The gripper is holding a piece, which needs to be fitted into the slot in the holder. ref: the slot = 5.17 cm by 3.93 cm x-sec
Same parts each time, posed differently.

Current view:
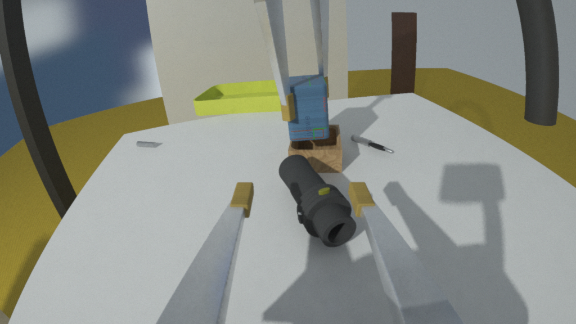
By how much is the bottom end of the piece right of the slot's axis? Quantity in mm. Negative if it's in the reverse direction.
-6.5

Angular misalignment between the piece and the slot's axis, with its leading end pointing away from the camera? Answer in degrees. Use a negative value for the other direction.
-1

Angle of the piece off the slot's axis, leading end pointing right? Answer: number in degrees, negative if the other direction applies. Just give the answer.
+2

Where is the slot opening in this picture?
(315,136)

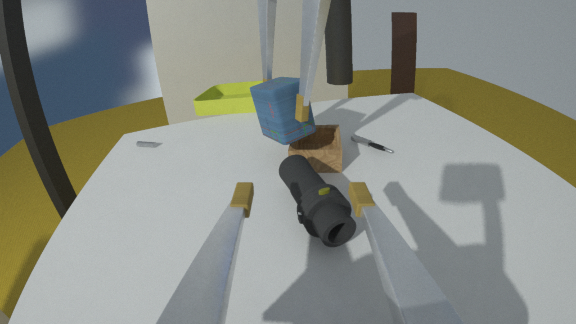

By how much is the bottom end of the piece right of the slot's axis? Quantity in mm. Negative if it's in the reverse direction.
-25.6

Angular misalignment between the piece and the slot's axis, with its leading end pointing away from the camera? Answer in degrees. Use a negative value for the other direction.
-1

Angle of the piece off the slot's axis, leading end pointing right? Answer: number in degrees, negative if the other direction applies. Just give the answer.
+9

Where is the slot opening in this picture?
(315,136)

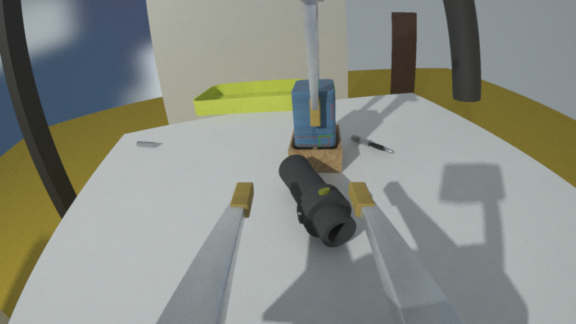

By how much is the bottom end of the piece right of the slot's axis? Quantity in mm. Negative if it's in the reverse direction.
0.0

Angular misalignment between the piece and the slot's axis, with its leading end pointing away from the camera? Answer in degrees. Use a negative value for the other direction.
0

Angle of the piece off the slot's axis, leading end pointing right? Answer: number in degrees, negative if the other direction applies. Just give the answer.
0

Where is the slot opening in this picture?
(315,136)

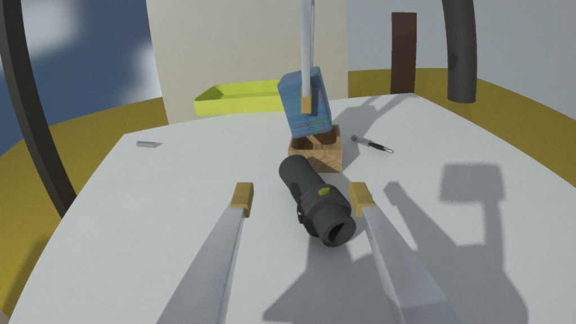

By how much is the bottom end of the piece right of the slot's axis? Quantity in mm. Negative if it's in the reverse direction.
-2.2

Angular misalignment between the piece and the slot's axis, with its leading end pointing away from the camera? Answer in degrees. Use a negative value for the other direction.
0

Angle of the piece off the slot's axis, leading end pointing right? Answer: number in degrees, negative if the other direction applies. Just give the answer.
+12

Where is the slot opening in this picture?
(315,136)

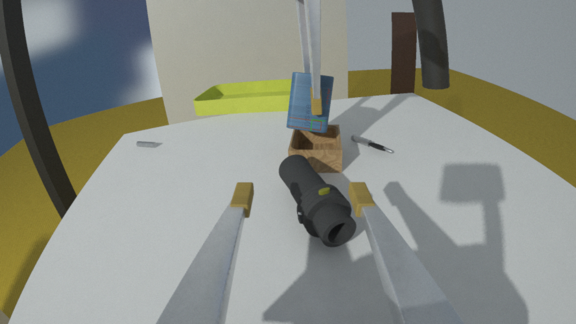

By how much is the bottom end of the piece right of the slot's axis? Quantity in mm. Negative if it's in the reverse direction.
-7.4

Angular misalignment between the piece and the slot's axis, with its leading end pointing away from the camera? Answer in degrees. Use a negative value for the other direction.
-14

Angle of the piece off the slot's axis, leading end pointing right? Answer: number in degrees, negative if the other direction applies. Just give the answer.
-10

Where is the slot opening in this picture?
(315,136)

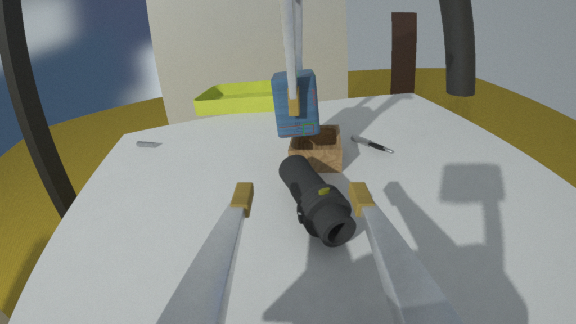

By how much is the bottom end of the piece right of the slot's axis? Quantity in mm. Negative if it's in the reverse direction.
-15.4

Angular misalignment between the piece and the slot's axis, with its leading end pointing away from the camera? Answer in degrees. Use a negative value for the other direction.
-3

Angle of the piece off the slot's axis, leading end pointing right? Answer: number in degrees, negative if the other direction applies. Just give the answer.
+2

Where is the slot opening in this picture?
(315,136)

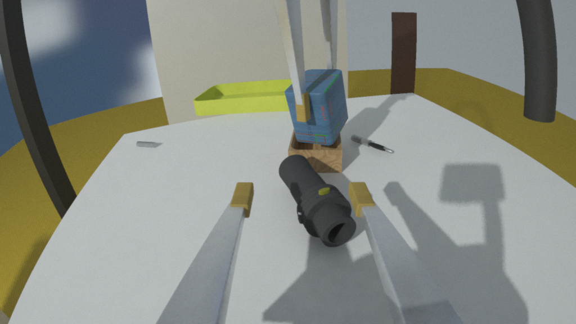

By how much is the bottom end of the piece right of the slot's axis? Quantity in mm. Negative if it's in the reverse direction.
+7.2

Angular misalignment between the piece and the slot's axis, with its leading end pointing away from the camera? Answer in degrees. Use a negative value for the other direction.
+11

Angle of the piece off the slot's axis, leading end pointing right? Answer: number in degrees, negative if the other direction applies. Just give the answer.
+8

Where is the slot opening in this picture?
(315,136)

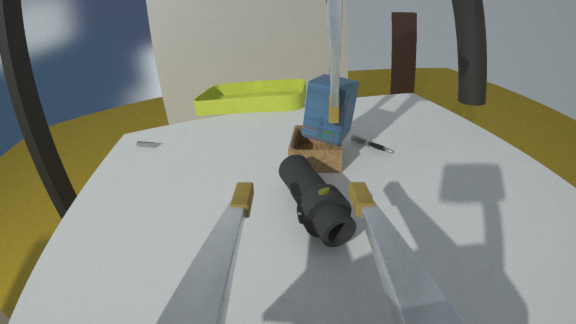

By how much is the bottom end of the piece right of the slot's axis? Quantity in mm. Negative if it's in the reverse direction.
+10.8

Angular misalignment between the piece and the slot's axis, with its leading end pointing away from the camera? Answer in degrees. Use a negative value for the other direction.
0

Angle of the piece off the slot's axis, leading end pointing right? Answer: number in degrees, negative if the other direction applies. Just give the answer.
-10

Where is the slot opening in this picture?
(315,136)
